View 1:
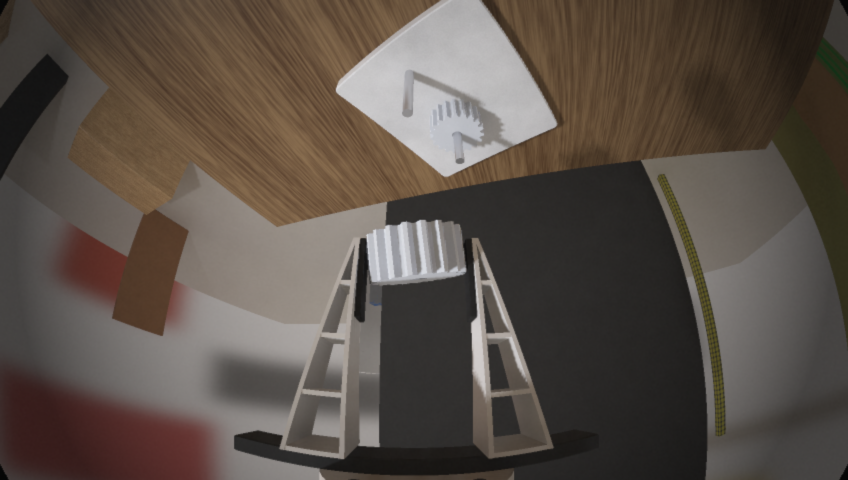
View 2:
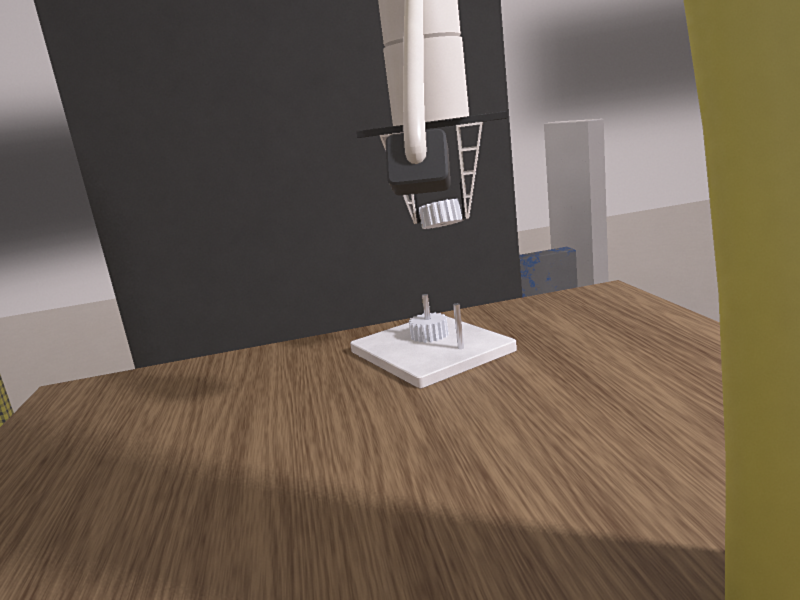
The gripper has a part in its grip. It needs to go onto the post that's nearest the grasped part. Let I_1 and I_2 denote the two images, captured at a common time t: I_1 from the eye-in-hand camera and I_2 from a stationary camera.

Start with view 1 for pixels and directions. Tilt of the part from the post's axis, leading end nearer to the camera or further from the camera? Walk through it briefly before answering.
If it were straight, the part would be seen about 62° from end-on
It's seen about 76° from end-on
Its rear end leans 76 - 62 = 14° further from the camera, so its leading end points nearer to the camera
So: Nearer
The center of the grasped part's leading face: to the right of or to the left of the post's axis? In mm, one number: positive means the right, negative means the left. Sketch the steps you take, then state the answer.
Leading end at (413,234), post at (407,113)
Gap along the axis ≈ 75.1 mm
Pushed straight on, it lands at (414,113)
Its miss has a component of 7.5 px to the right
Scale that way ≈ 1.83 px/mm
Offset = 7.5 / 1.83 = 4.1 mm
So: +4.1
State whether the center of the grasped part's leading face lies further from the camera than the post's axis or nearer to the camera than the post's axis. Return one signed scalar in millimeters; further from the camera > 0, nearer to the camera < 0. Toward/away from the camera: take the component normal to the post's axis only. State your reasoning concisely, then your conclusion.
View 1: leading end at (413,234), post at (407,113)
View 2: leading end at (443,224), post at (456,304)
Let g be the gap along the axis, d the offset away from view 1's camera, and s the offset to the right in view 1
s ≈ 4.1 mm
In view 1 it looks 46.9 mm out along the axis: 0.62 g + 0.78 d - 0.02 s = 46.9
In view 2 it looks 71.9 mm out along the axis: 0.95 g + 0.3 d + 0.04 s = 71.9
Solving: g = 75.4 mm, d = 0.3 mm
So: +0.3
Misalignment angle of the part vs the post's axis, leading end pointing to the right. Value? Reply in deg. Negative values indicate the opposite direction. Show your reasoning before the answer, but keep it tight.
Leading end at (413,234)
10 mm back along its center line: (416,258)
If it were straight, that would be at (413,256)
The difference has a component of 3.2 px to the right
At about 2.57 px/mm, that's 3.2 / 2.57 = 1.2 mm
Its rear end leans asin(1.2 / 10) = 7° that way, so its leading end points to the left
So: -7
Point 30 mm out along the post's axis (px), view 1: (405,151)
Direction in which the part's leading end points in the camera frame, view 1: [-0.12, -0.97, 0.21]
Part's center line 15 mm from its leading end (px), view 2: (439,207)
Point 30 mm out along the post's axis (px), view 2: (453,272)
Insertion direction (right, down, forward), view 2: [0.13, 0.95, 0.28]
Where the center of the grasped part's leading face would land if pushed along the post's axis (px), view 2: (451,304)
